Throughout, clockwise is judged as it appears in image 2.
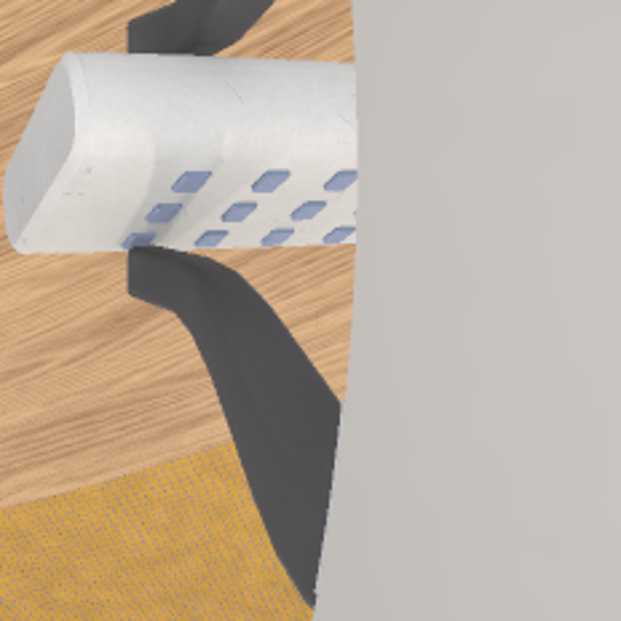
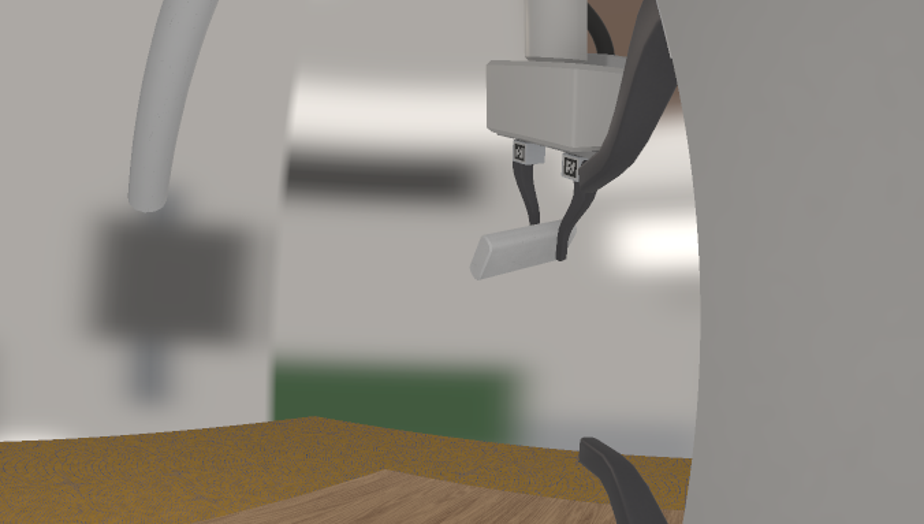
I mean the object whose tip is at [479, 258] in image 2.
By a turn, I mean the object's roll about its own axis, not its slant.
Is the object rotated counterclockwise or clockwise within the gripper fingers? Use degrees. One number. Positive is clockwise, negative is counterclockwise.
+27
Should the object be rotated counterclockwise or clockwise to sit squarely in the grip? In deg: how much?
counterclockwise, 27°
